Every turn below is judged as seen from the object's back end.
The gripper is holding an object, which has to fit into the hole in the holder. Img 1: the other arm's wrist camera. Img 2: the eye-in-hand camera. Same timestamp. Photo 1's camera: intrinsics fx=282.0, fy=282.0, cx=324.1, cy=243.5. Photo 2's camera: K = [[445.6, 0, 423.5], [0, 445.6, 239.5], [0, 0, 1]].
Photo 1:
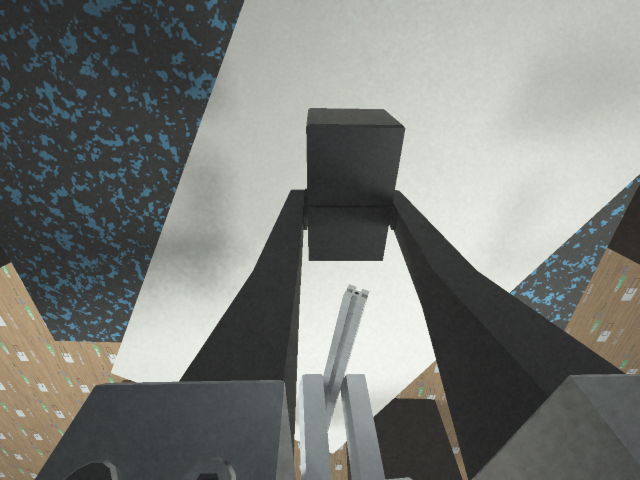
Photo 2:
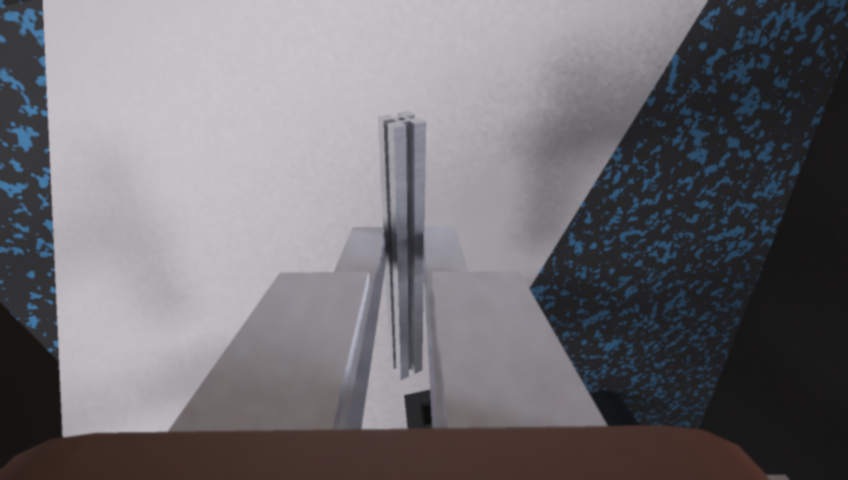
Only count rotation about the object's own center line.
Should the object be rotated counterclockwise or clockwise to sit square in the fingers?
clockwise

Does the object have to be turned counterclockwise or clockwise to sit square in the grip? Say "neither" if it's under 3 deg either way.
clockwise
